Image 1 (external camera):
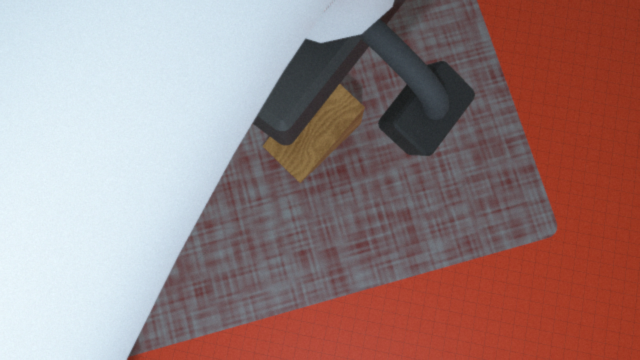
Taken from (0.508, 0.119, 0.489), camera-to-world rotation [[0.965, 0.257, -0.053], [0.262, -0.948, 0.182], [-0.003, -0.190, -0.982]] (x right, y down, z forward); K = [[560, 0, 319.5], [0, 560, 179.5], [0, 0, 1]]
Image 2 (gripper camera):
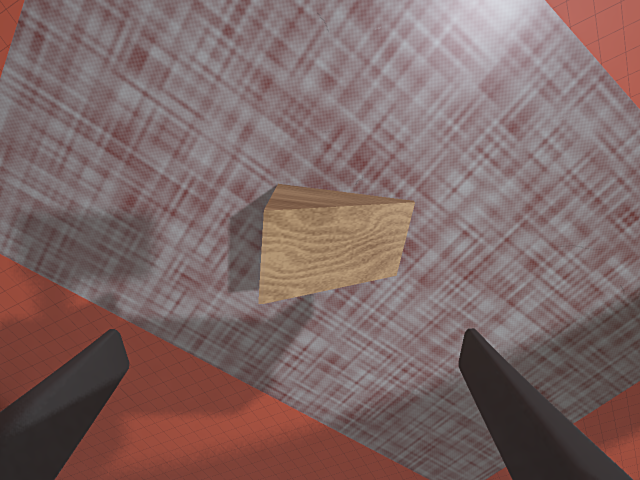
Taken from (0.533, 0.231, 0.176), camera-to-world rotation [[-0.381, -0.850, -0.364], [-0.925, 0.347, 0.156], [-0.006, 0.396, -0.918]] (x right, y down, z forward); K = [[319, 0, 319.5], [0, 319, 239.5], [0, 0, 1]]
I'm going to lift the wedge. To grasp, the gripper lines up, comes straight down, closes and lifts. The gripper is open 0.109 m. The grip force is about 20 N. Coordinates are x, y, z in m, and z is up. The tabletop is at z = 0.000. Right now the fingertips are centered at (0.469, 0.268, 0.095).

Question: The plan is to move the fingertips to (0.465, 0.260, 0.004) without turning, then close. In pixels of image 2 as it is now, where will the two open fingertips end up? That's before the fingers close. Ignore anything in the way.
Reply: (228, 239) and (414, 238)

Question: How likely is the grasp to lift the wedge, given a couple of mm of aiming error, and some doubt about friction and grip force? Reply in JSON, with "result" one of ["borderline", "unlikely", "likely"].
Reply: {"result": "borderline"}

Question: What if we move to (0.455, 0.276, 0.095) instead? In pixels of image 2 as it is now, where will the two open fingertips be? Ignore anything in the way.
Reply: (130, 385) and (446, 385)

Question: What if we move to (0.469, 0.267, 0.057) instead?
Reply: (176, 285) and (428, 284)

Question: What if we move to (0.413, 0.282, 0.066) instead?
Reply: (205, 397) and (432, 397)
